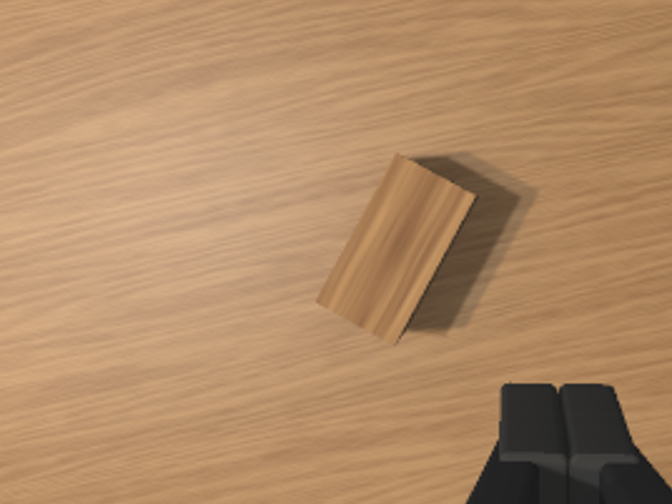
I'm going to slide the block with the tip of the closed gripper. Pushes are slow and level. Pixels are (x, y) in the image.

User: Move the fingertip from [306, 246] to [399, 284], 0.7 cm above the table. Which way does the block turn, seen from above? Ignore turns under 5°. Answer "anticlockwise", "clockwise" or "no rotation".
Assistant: anticlockwise
